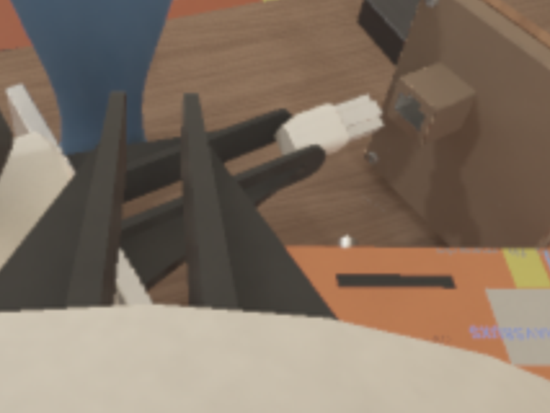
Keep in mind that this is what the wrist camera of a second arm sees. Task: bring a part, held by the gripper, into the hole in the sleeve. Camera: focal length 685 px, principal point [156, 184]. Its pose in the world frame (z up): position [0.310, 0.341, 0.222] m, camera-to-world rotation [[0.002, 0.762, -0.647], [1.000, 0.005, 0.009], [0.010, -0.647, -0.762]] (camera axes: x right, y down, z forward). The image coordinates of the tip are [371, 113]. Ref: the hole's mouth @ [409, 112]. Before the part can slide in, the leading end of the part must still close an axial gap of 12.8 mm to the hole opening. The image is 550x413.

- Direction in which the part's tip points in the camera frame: [0.91, -0.32, 0.27]
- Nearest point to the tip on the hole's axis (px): [379, 124]
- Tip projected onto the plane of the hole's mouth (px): [401, 101]
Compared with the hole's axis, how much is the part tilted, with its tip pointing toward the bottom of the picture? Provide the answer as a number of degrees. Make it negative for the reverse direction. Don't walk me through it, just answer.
1.8
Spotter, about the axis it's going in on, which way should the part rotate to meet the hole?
Counterclockwise
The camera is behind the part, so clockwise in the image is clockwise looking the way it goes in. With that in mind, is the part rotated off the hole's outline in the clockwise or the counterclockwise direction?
It's rotated off in the clockwise direction.
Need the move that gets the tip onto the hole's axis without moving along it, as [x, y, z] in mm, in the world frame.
[4.2, 2.2, -0.9]
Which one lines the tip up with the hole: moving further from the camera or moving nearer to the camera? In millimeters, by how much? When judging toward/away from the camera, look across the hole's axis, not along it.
Nearer, 2.0 mm
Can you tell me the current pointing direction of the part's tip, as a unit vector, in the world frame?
[-0.42, 0.91, 0.01]
